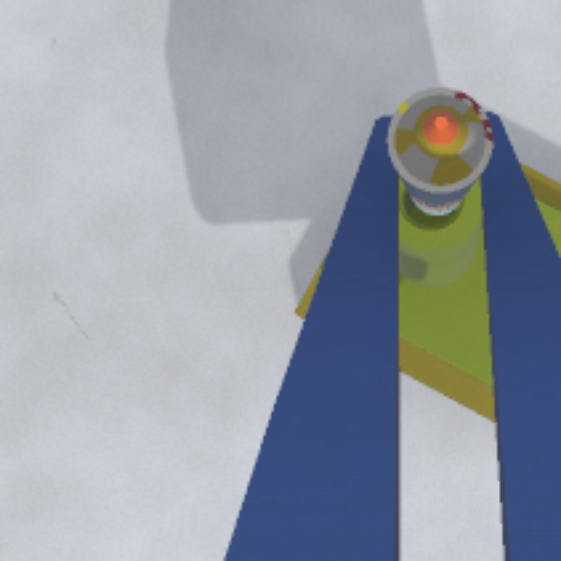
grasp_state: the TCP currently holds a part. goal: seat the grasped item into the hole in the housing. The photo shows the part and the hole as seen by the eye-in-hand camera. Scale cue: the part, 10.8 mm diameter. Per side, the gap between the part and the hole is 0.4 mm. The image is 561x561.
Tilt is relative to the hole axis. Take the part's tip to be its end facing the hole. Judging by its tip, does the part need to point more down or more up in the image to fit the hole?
down
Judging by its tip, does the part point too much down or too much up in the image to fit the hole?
up
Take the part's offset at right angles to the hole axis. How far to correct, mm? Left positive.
1 mm
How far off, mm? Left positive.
-1 mm
